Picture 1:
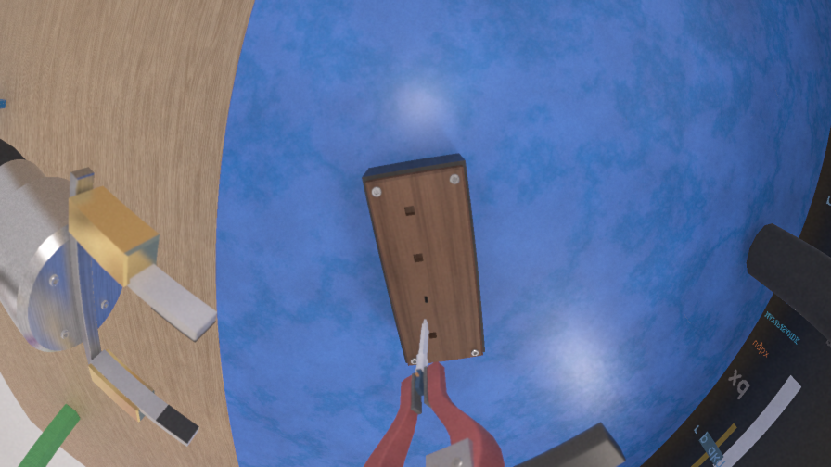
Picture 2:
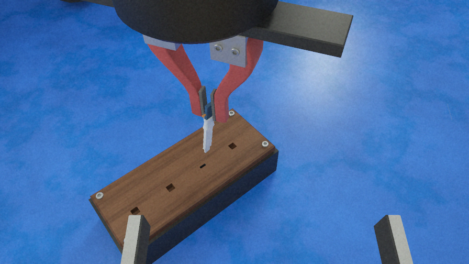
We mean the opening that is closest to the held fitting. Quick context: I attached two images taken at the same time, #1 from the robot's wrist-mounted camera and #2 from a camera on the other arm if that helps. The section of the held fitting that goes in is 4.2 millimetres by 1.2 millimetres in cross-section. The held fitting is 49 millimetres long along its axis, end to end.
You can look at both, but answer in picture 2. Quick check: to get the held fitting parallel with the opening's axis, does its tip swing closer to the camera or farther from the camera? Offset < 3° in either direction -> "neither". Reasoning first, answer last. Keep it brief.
If it were straight, the held fitting would be seen about 36° from end-on
It's seen about 34° from end-on
Its back end leans 36 - 34 = 2° closer to the camera, so its tip points farther from the camera
=> neither
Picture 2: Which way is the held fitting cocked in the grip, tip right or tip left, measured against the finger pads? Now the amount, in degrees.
left, 7°
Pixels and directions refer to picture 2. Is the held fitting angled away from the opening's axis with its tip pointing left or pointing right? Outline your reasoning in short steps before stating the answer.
Tip at [206, 150]
30 mm back along its center line: [208, 124]
If it were straight, that would be at [202, 123]
The difference has a component of 5.7 px right
At about 1.6 px/mm, that's 5.7 / 1.6 = 3.6 mm
Its back end leans asin(3.6 / 30) = 7° that way, so its tip points left
=> left
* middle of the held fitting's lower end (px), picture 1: [426, 321]
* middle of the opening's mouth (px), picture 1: [426, 299]
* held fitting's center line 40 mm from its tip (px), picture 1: [420, 377]
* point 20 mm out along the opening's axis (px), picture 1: [427, 319]
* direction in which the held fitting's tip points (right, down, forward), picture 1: [0.08, -0.45, 0.89]
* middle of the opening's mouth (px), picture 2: [202, 165]
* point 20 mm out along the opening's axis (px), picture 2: [200, 149]
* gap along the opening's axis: 15.9 mm
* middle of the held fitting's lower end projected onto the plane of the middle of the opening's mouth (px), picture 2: [208, 163]
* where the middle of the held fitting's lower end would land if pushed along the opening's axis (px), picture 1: [425, 306]
